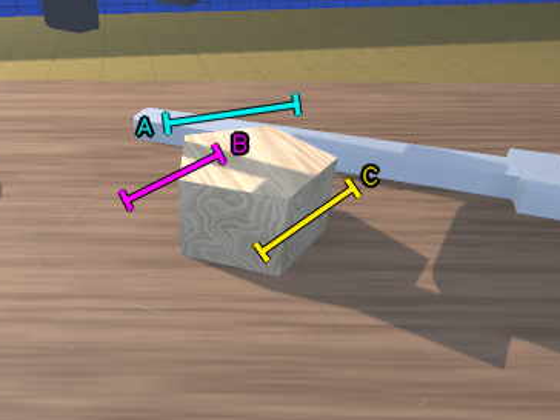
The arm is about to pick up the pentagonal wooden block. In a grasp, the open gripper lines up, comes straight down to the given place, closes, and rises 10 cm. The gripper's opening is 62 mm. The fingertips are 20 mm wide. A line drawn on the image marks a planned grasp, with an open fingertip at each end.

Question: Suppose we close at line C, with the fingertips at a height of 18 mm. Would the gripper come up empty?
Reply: No.
